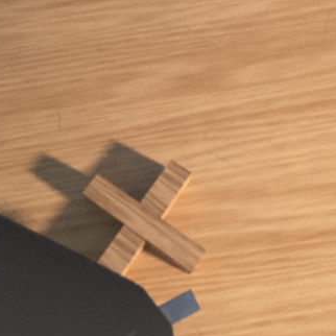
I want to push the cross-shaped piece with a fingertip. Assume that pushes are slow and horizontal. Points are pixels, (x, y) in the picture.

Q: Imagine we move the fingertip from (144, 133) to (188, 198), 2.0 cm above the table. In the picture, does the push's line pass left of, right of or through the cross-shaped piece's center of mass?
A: Right of it

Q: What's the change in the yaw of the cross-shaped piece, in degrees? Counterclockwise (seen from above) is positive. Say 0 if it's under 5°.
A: -34
